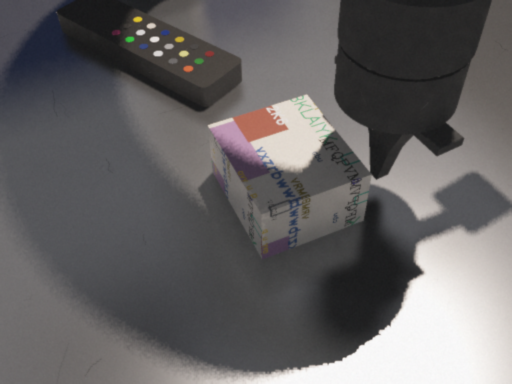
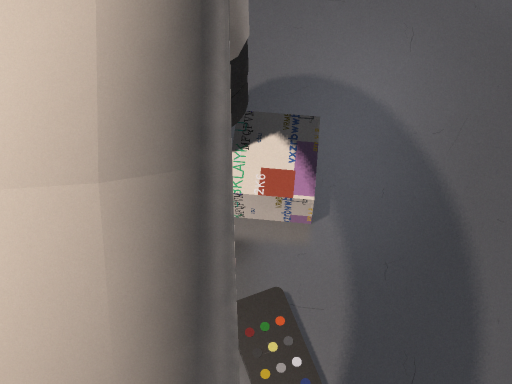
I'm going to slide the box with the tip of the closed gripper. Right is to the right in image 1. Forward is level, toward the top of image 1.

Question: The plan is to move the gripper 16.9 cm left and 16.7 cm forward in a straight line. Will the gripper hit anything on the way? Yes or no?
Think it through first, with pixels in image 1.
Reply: Path of the gripper's tip: (378, 174) to (146, 31)
Height above the table: 1.3 cm to 1.3 cm
After 4.3 cm, a finger hits the box at (313, 103).
Answer: Yes
